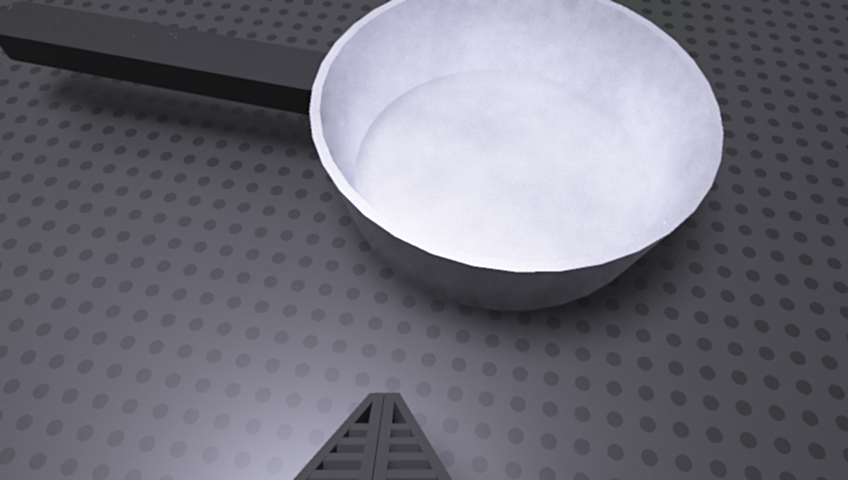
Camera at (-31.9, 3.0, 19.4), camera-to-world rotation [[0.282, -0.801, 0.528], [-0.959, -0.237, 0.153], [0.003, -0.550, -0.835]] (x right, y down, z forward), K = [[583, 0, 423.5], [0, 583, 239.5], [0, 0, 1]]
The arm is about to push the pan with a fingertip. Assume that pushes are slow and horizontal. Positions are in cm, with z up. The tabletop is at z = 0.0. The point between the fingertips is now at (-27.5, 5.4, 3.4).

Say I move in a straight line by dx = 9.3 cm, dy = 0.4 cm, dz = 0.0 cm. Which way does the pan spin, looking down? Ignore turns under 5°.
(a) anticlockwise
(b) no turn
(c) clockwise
b

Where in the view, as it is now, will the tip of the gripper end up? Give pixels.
(457, 161)
